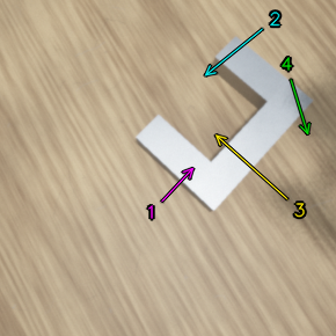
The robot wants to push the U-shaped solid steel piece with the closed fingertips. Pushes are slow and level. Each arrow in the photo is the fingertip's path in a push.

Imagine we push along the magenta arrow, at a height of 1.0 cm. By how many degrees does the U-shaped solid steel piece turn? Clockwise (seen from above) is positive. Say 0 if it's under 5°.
0
